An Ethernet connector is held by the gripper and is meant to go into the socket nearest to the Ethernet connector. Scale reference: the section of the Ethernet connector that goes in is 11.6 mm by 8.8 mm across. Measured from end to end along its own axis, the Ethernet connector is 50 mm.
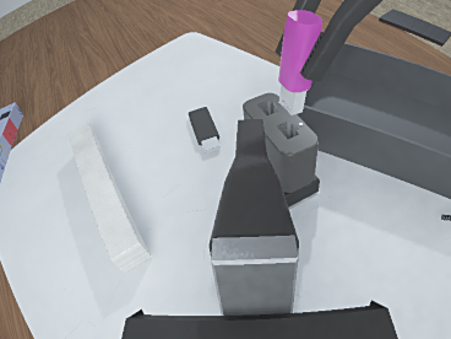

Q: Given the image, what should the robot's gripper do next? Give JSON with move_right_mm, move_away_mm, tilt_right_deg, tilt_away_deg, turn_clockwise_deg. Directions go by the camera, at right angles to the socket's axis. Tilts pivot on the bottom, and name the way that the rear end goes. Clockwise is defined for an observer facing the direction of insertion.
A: {"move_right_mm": -1.5, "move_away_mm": -1.1, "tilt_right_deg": -7, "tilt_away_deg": -1, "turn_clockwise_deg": 2}
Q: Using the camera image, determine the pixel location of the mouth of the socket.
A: (287, 130)
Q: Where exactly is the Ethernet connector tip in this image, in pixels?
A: (290, 107)
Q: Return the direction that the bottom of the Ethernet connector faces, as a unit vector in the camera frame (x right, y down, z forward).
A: [-0.09, 0.59, 0.81]
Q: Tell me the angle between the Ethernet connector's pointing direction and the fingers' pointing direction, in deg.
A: 22 deg
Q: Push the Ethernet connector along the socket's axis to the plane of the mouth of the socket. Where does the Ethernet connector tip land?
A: (290, 128)
